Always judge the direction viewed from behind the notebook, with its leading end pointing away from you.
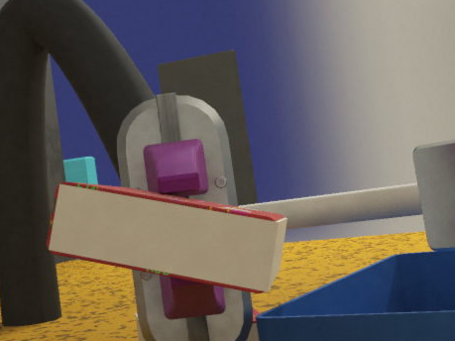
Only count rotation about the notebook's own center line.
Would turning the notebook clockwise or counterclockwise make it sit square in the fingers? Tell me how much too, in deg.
17° clockwise
